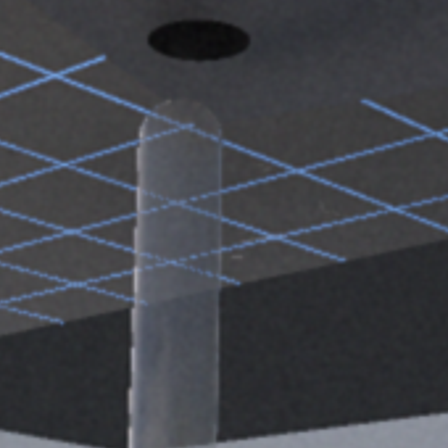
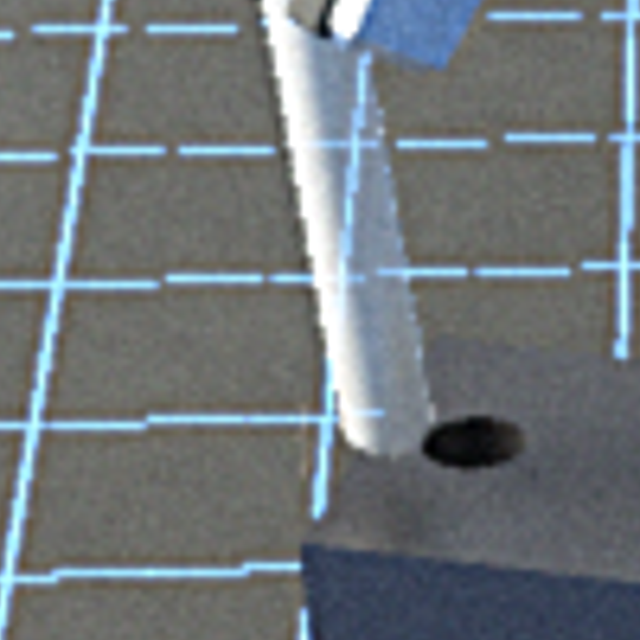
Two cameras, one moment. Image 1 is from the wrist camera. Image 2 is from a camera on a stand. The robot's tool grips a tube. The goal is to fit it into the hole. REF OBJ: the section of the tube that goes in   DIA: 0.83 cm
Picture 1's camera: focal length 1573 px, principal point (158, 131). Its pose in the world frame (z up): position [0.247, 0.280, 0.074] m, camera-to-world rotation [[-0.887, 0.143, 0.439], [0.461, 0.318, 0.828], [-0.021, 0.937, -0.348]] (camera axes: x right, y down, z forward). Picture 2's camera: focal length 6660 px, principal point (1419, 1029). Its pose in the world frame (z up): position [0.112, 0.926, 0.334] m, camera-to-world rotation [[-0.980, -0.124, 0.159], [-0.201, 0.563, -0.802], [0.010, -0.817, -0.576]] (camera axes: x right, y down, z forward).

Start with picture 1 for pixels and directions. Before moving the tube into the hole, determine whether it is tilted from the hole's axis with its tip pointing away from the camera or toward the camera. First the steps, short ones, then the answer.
If it were straight, the tube would be seen about 68° from end-on
It's seen about 74° from end-on
Its rear end leans 74 - 68 = 6° away from the camera, so its tip points toward the camera
So: Toward
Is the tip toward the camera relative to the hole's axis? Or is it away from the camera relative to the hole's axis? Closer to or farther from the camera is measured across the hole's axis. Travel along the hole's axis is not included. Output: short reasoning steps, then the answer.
Picture 1: tip at (181, 101), hole at (198, 41)
Picture 2: tip at (393, 449), hole at (474, 443)
Let g be the gap along the axis, d the offset away from picture 1's camera, and s the offset to the right in picture 1
s ≈ -1.6 mm
In picture 1 it looks 6.1 mm out along the axis: 0.92 g + 0.4 d = 6.1
In picture 2 it looks -7.6 mm across the axis (right is positive): -0.73 d + 0.68 s = -7.6
Solving: g = 2.8 mm, d = 8.9 mm
So: Away
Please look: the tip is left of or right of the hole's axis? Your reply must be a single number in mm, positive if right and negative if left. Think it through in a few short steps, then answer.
Tip at (181, 101), hole at (198, 41)
Gap along the axis ≈ 2.7 mm
Pushed straight in, it lands at (182, 75)
Its miss has a component of 16.2 px left
Scale that way ≈ 10.14 px/mm
Offset = 16.2 / 10.14 = 1.6 mm
So: -1.6
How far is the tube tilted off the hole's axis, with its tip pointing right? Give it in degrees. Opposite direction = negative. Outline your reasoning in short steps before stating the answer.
Tip at (181, 101)
30 mm back along its center line: (174, 401)
If it were straight, that would be at (176, 397)
The difference has a component of 2.7 px left
At about 10.54 px/mm, that's 2.7 / 10.54 = 0.3 mm
Its rear end leans asin(0.3 / 30) = 1° that way, so its tip points right
So: 1
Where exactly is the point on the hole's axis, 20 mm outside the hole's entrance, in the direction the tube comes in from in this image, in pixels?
(196, 241)
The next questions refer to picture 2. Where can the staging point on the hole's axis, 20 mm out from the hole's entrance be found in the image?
(458, 257)
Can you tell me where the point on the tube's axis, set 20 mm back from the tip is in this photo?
(361, 269)
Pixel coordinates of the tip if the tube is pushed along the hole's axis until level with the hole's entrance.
(395, 474)
